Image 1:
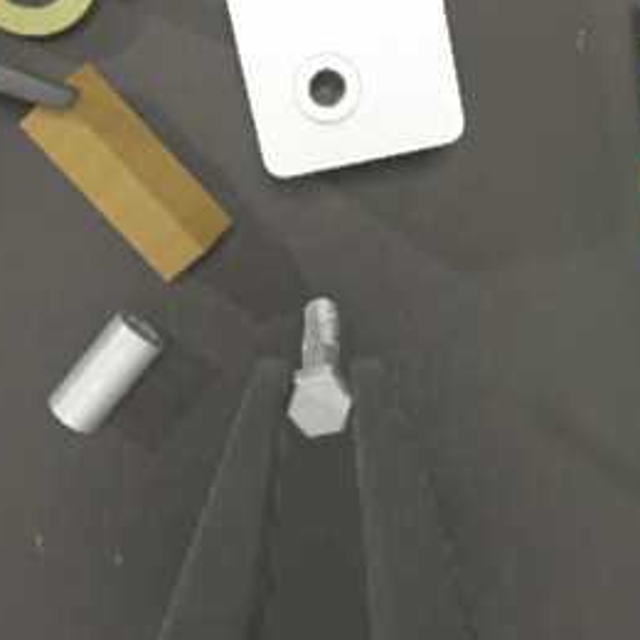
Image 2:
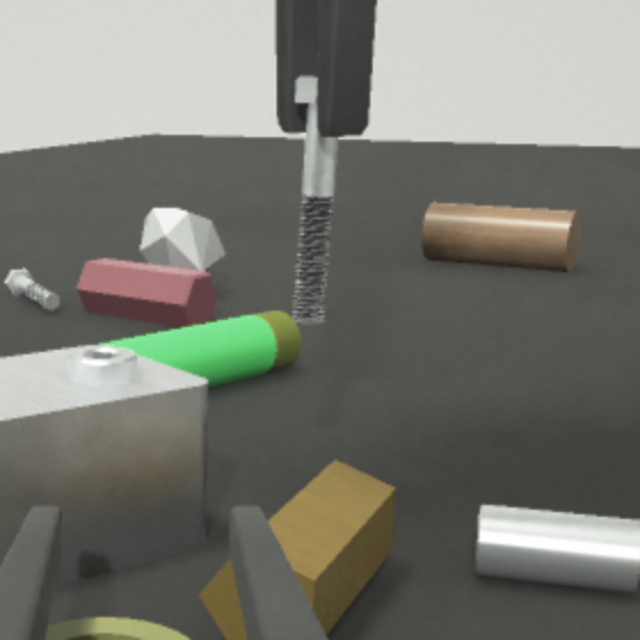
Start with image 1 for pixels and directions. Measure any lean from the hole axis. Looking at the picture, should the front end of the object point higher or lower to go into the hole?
lower
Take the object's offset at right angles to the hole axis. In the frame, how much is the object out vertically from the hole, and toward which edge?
40 mm, toward the bottom edge
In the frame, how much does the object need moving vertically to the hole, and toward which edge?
40 mm, toward the top edge
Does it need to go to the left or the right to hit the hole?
right
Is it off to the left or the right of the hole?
left
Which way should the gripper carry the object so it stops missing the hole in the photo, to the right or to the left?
It should carry it to the right.
